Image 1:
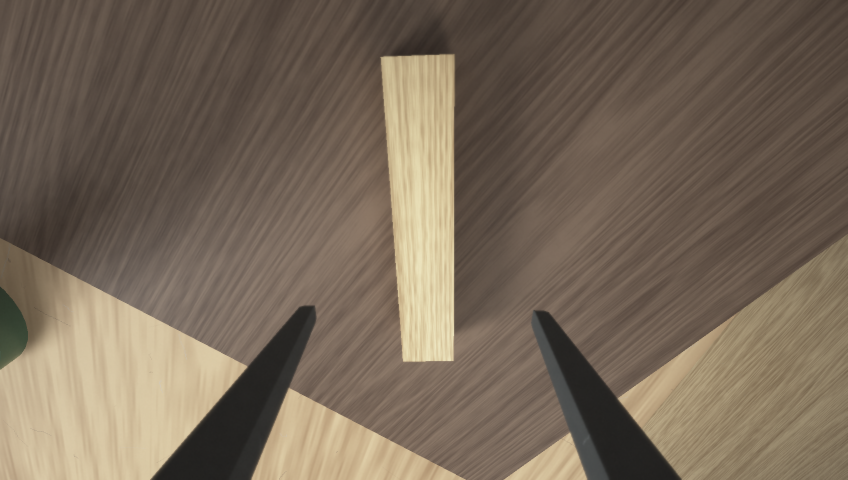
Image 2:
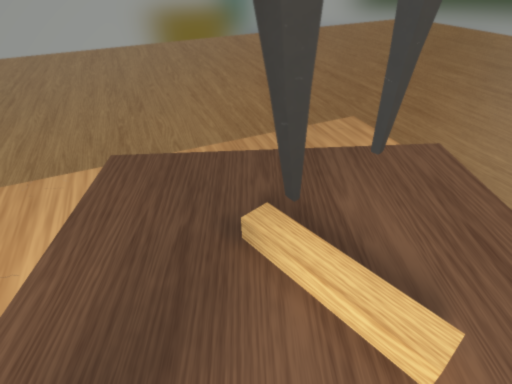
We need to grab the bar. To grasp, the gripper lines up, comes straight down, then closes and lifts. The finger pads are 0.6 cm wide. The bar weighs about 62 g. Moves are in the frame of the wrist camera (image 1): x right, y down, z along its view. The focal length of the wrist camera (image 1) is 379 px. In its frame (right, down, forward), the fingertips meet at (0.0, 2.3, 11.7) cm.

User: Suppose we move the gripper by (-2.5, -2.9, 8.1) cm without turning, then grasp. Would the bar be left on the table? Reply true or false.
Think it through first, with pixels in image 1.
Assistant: Open fingertips: (311, 227) and (439, 229)
Their height above the table: 0.8 cm
Way in: a finger hits the bar at (440, 236).
Answer: true

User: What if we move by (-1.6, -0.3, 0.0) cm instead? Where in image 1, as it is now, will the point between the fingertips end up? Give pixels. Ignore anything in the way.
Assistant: (371, 303)

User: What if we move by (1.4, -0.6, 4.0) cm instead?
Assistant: (458, 280)

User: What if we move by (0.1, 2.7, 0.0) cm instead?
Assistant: (428, 402)

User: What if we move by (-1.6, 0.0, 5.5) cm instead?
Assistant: (388, 290)

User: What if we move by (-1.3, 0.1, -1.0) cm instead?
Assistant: (378, 324)

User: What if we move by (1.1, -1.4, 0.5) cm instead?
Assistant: (457, 268)

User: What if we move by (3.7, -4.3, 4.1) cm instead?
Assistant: (511, 192)

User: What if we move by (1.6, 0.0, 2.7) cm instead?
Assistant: (466, 300)
